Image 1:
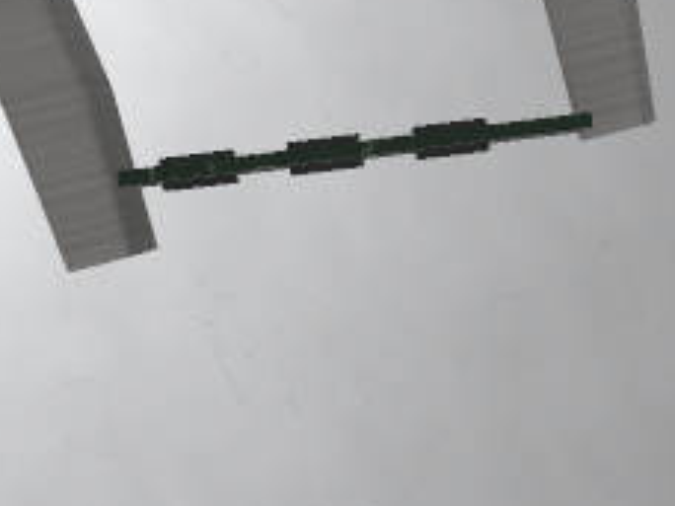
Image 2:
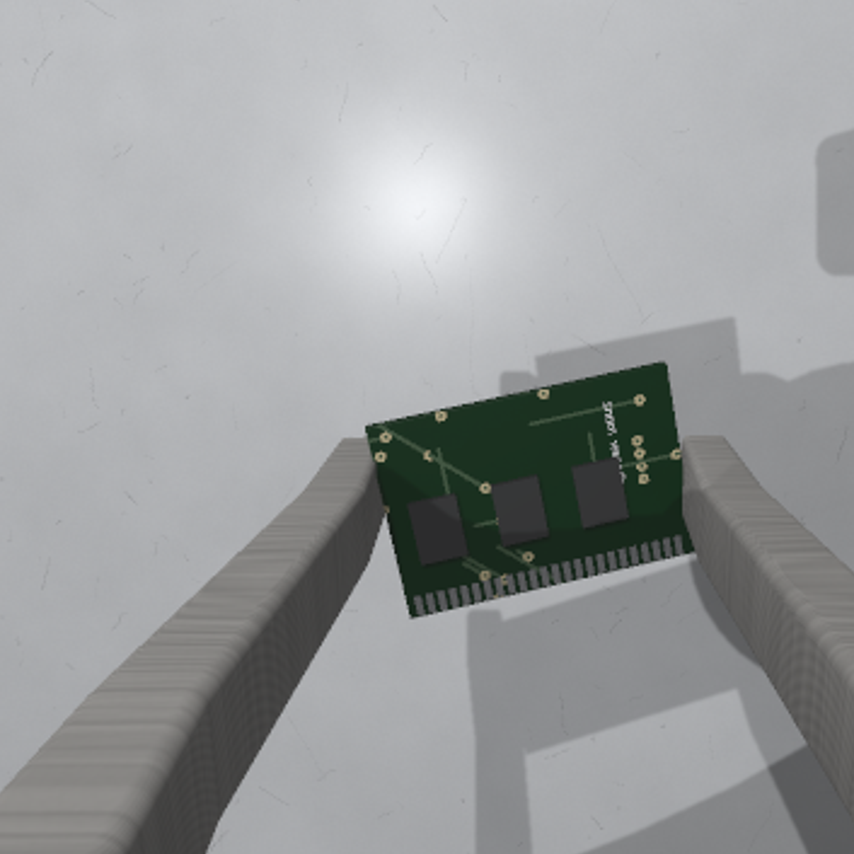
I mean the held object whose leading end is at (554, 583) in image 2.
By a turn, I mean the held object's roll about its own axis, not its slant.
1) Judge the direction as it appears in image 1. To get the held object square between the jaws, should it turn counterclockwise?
yes
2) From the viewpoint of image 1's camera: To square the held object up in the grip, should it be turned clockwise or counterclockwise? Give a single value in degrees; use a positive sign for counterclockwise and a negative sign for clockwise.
7
